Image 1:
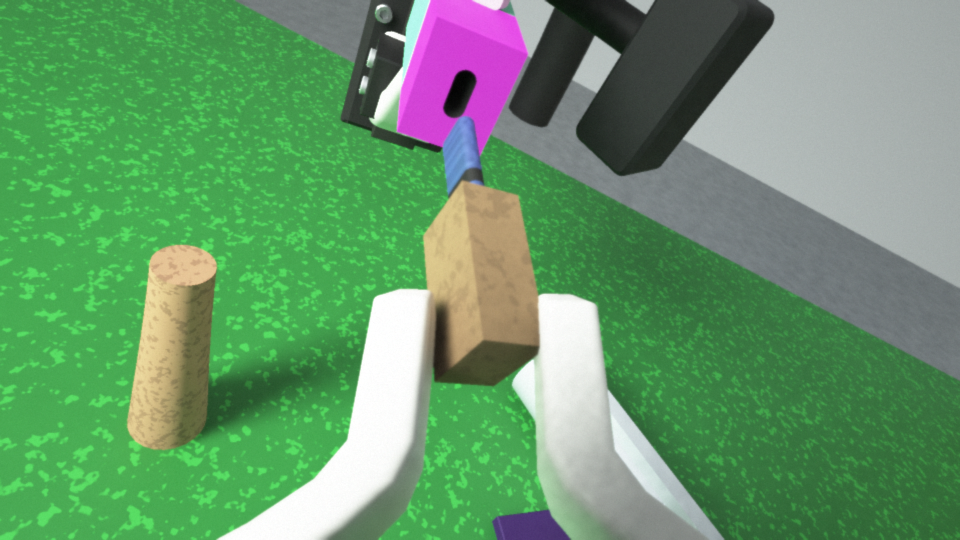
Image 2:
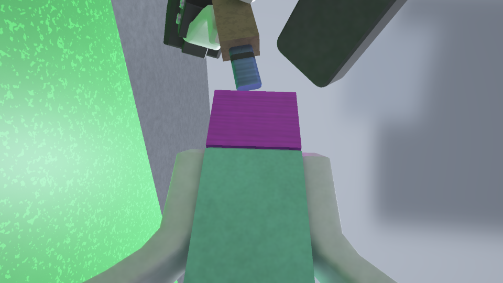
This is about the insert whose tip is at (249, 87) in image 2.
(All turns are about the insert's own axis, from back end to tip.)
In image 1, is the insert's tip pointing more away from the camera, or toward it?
away

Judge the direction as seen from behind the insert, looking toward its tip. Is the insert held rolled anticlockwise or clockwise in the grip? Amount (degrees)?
clockwise, 28 degrees
